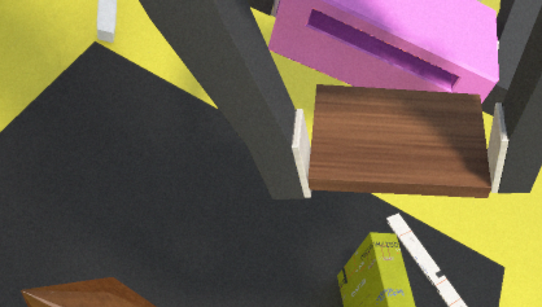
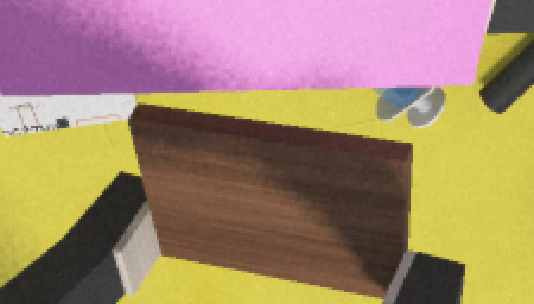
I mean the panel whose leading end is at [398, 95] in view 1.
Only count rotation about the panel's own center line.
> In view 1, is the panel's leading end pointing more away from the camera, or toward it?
Away
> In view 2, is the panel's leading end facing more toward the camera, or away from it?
Toward
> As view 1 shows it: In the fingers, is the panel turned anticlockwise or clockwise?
Clockwise
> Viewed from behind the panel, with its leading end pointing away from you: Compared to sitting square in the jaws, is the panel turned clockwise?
Yes
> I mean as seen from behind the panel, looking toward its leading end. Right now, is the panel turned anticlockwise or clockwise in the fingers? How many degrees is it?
Clockwise, 6 degrees
